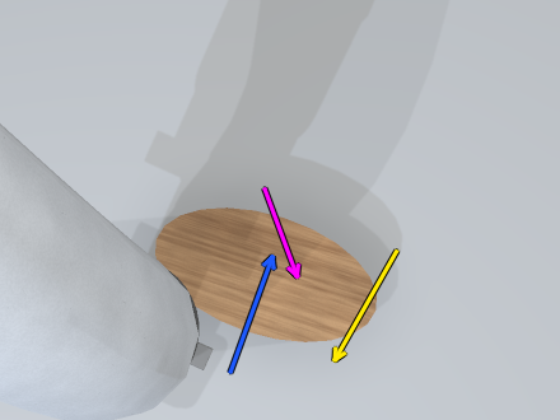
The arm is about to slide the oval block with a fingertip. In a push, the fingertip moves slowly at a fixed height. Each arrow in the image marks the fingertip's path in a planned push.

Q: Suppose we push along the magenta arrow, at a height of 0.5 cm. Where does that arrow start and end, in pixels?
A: From (264, 188) to (297, 276)

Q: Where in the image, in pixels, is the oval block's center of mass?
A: (264, 275)

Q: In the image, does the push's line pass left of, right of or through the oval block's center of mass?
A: Right of it

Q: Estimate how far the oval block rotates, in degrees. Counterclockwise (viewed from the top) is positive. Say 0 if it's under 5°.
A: -24
